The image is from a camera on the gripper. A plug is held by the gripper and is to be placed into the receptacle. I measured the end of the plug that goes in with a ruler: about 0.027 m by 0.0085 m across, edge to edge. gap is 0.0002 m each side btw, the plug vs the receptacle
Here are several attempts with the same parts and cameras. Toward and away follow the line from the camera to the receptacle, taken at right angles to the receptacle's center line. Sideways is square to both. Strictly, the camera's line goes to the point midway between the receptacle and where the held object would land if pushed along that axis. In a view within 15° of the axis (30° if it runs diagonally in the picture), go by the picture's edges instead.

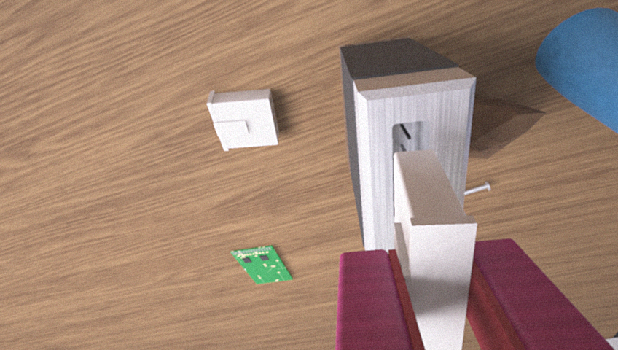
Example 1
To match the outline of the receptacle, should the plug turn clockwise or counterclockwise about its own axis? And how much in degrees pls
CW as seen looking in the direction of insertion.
0 deg

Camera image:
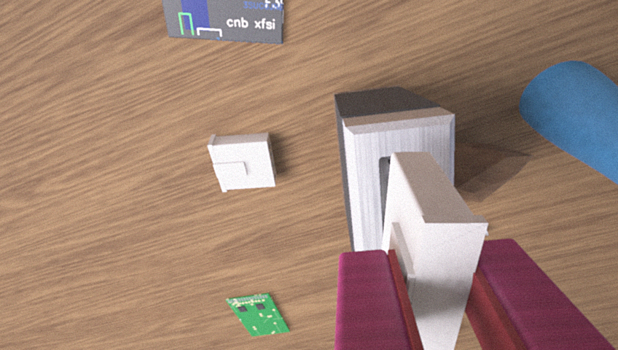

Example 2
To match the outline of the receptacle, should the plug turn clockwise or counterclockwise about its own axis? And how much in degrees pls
counterclockwise, 6 deg

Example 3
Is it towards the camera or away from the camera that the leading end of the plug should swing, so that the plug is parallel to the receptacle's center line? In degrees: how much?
away, 8 deg

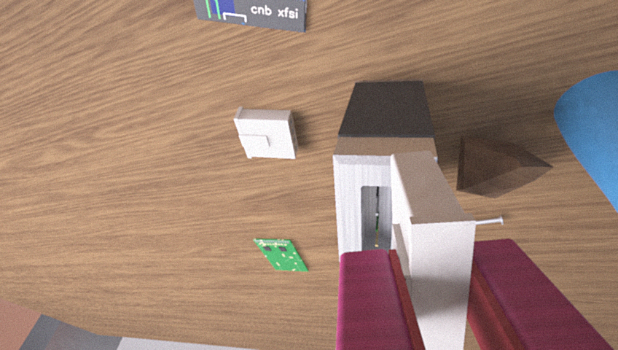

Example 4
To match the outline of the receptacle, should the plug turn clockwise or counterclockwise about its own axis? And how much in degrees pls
clockwise, 3 deg

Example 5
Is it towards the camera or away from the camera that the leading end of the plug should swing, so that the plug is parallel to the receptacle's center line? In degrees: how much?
towards, 3 deg

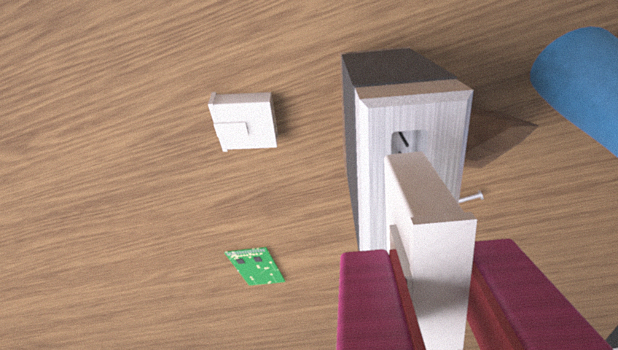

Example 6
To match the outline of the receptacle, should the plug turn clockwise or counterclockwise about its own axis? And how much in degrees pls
clockwise, 2 deg

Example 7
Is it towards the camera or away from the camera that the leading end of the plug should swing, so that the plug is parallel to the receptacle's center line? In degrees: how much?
towards, 1 deg

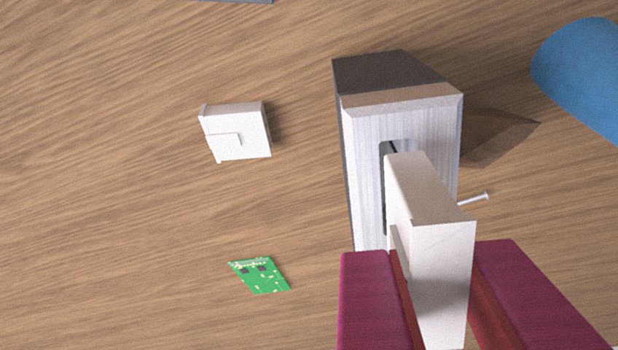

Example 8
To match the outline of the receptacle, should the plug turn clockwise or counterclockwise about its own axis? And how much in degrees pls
0 deg

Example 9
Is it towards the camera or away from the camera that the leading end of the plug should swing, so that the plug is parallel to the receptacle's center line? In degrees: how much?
0 deg

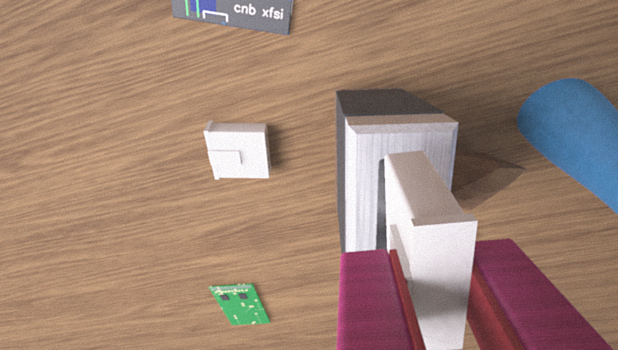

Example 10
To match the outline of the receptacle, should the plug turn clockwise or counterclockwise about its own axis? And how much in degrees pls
clockwise, 5 deg

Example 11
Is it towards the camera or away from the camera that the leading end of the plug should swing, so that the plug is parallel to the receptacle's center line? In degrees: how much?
away, 7 deg

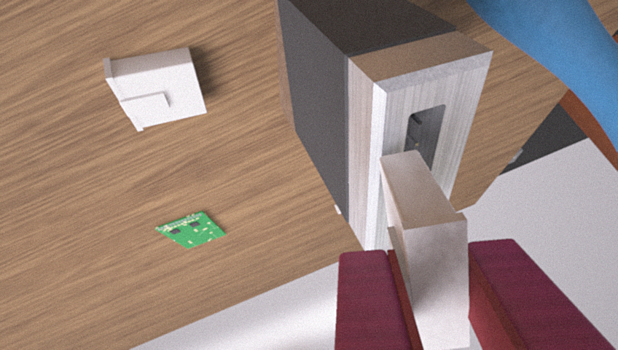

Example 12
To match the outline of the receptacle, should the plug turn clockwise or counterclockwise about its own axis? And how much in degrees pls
clockwise, 5 deg

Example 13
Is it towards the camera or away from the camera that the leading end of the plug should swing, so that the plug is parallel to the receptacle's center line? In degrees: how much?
towards, 25 deg

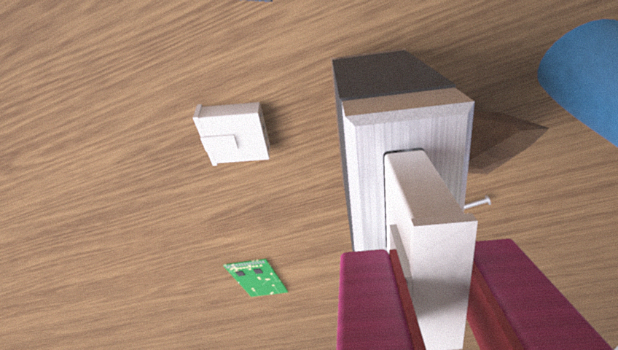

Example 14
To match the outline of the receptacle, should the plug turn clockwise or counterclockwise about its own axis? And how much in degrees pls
0 deg

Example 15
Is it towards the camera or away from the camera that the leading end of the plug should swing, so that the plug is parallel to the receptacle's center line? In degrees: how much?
0 deg
